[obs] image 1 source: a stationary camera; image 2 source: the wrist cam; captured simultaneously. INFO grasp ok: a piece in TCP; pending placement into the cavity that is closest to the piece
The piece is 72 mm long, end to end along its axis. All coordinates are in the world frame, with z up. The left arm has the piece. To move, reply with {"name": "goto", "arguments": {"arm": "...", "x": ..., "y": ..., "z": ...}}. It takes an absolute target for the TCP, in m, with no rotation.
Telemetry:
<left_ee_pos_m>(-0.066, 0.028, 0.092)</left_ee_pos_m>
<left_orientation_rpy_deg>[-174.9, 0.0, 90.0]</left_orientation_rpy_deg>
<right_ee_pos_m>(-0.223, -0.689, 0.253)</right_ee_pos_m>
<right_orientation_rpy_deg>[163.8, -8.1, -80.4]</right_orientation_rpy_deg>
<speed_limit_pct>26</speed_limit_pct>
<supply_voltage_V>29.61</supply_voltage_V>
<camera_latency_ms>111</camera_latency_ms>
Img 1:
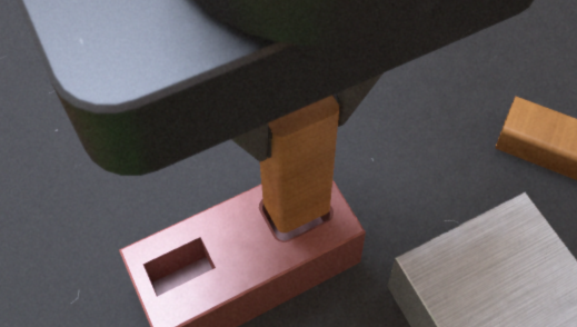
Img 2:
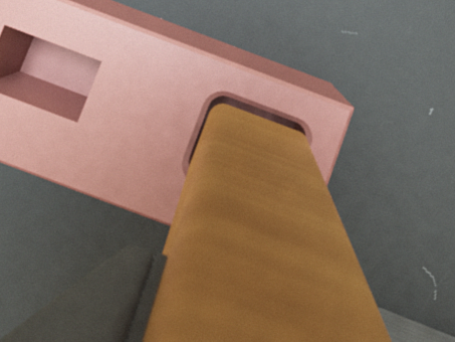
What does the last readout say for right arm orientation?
[163.8, -8.1, -80.4]
